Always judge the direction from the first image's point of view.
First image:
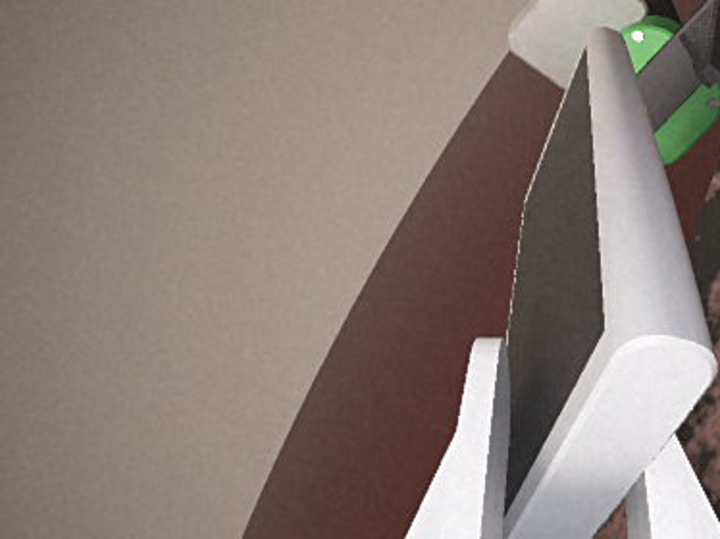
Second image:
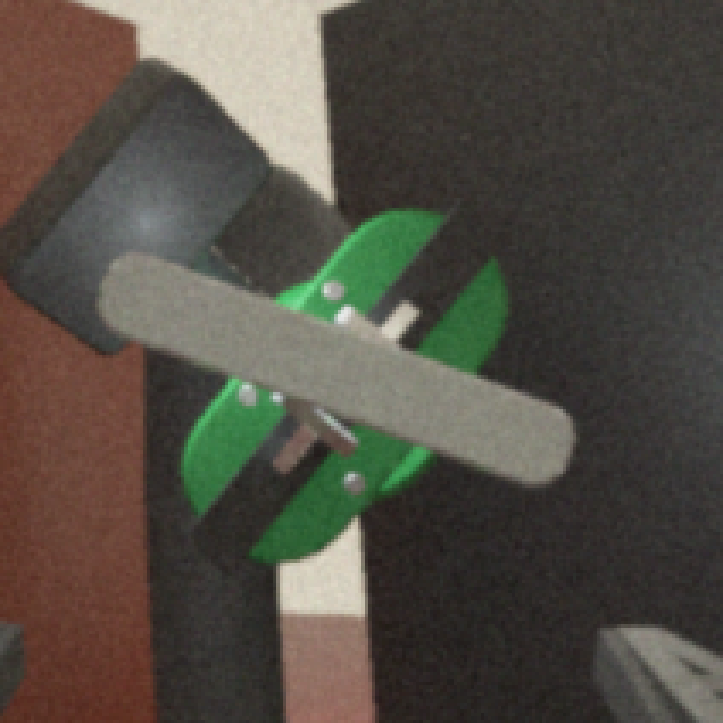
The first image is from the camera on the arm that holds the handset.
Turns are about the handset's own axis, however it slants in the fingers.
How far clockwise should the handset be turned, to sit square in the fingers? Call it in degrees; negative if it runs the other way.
-19
